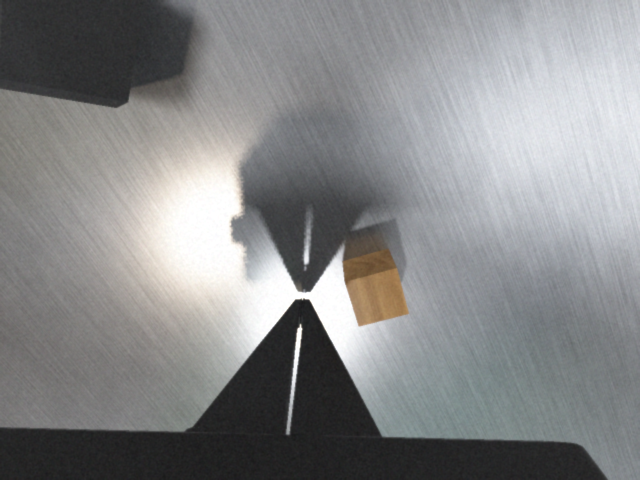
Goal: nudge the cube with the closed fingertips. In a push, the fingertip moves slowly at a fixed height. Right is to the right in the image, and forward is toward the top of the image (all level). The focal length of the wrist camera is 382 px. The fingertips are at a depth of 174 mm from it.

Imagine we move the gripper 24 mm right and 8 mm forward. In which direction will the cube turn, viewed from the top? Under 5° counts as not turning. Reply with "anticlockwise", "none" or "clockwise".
none

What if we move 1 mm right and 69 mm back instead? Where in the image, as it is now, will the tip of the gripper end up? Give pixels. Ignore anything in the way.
(307, 421)

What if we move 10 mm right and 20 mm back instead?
(323, 340)
